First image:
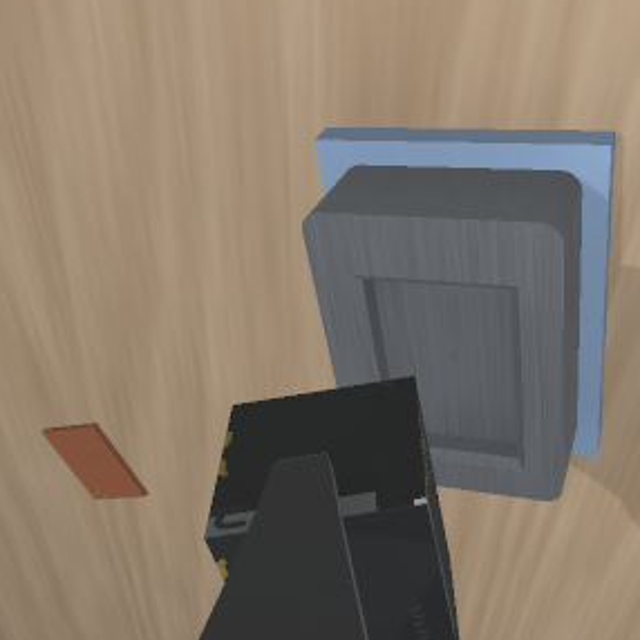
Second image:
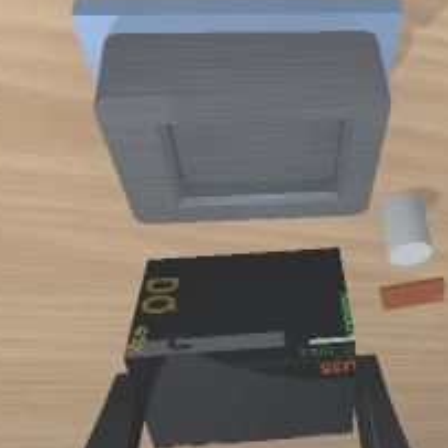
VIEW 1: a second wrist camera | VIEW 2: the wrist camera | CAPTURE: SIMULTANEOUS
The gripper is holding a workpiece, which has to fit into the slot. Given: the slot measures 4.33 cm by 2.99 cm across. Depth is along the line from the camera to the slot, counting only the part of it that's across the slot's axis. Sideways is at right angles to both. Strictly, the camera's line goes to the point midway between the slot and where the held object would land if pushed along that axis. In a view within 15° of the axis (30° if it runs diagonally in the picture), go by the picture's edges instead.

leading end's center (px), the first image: (351, 487)
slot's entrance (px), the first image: (441, 379)
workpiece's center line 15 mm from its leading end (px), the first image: (350, 552)
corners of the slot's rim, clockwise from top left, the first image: (358, 284), (508, 295), (515, 464), (388, 447)
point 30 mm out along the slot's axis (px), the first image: (395, 479)
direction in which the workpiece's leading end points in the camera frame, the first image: [-0.08, -0.60, 0.79]
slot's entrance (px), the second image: (258, 166)
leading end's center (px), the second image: (250, 301)
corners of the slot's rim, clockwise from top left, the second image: (165, 129), (345, 124), (335, 197), (183, 203)
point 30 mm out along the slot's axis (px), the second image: (263, 265)
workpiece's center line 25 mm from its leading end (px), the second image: (248, 384)
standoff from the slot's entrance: 36.5 mm
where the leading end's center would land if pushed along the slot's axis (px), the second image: (246, 180)
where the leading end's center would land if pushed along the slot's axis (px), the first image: (414, 363)
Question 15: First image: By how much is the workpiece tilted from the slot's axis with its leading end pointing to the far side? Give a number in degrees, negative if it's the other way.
11
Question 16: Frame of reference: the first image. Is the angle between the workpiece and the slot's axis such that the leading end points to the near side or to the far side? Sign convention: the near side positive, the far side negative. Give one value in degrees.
-11
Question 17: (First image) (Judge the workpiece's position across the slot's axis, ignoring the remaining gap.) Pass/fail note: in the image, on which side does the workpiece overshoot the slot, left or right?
Left
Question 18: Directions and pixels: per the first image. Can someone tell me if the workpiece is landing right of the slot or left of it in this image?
It's landing left of it.
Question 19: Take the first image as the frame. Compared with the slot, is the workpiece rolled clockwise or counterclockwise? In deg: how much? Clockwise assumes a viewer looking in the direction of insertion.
counterclockwise, 3°
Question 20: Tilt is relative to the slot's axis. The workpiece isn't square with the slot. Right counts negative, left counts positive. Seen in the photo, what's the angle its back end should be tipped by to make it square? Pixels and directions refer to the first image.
18°
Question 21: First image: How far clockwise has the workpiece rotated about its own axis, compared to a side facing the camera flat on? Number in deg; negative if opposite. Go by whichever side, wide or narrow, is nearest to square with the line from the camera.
-12
